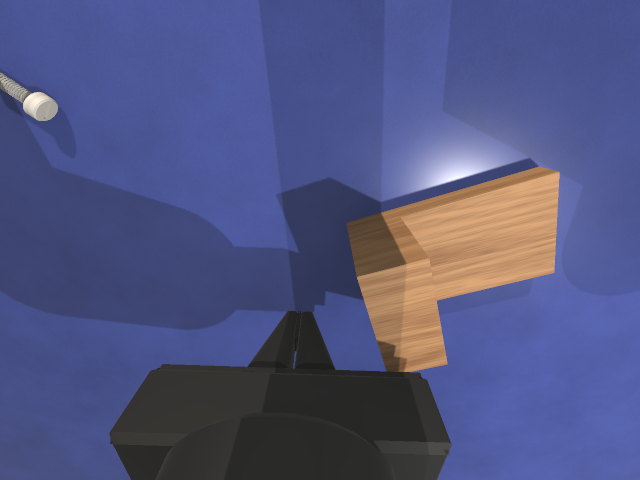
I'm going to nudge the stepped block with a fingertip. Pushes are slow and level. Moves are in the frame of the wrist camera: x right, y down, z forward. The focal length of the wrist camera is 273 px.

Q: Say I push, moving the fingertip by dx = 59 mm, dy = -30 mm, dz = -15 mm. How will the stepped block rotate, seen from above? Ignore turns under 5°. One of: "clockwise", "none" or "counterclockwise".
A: none
